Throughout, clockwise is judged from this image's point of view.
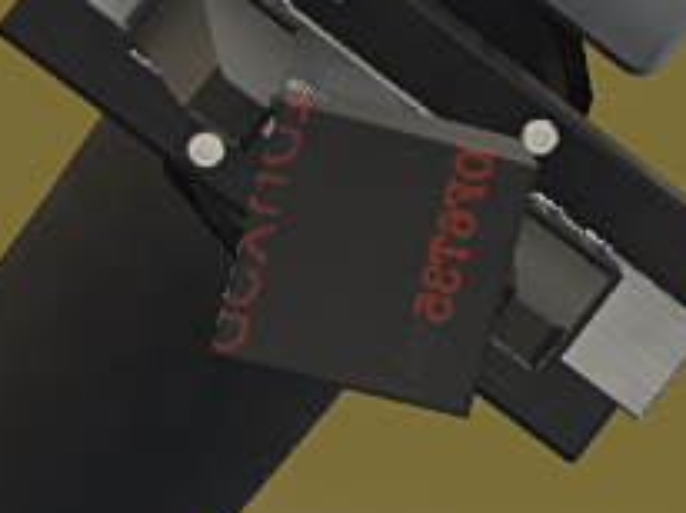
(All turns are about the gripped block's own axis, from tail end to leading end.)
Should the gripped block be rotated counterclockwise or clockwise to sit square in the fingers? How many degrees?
Clockwise, 23°
